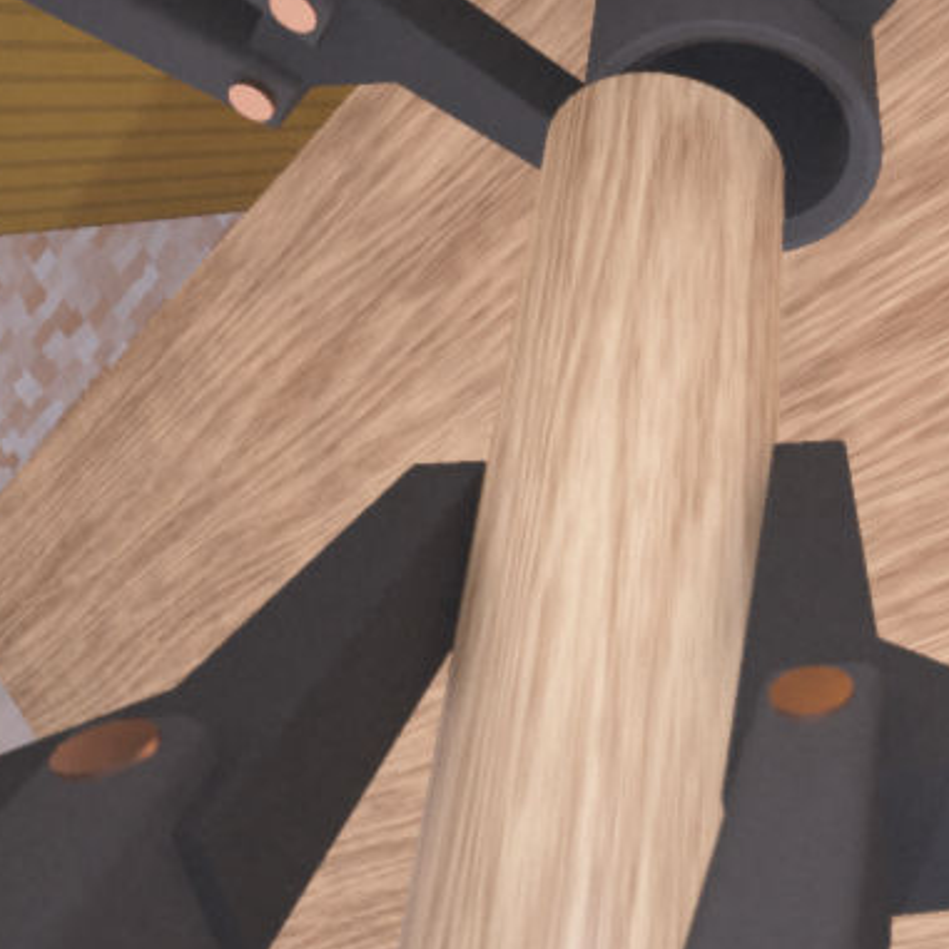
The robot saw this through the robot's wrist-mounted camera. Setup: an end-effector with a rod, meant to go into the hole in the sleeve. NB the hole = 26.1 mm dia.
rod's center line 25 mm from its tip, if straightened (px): (656, 339)
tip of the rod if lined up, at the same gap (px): (735, 156)
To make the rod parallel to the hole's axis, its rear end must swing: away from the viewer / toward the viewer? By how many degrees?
1.0° toward
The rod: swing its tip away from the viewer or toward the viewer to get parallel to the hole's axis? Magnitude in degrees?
1.0° away
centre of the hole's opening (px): (735, 153)
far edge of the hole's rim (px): (729, 237)
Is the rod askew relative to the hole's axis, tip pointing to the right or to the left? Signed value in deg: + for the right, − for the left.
+1.3
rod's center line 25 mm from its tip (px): (651, 341)
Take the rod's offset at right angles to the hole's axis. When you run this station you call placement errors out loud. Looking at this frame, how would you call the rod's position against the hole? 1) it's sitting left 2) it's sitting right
1
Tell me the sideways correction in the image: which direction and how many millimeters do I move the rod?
Right, 7.3 mm
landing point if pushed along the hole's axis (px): (668, 166)
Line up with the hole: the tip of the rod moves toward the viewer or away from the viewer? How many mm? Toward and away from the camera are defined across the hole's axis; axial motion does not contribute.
2.9 mm toward
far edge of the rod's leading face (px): (667, 249)
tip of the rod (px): (668, 169)
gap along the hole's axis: 0.5 mm
